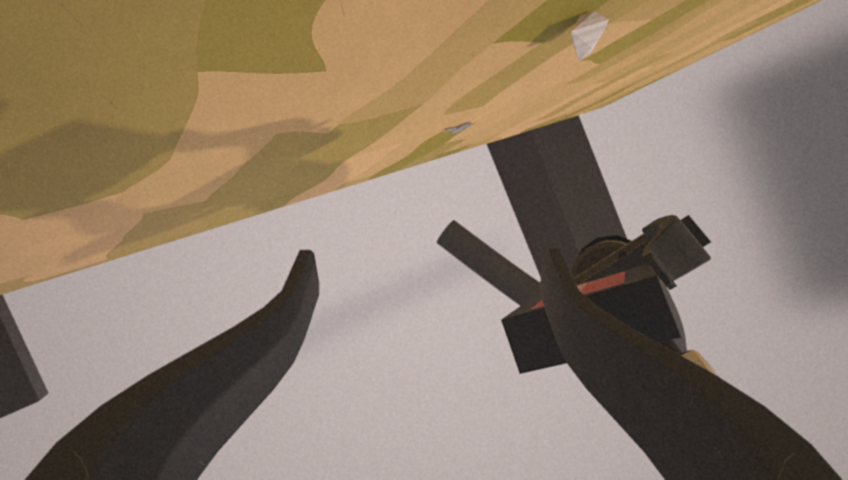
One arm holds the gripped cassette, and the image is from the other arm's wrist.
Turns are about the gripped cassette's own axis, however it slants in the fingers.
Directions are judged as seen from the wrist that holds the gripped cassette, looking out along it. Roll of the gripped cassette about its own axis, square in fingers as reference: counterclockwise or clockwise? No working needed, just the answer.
counterclockwise
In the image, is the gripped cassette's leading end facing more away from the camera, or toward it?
toward
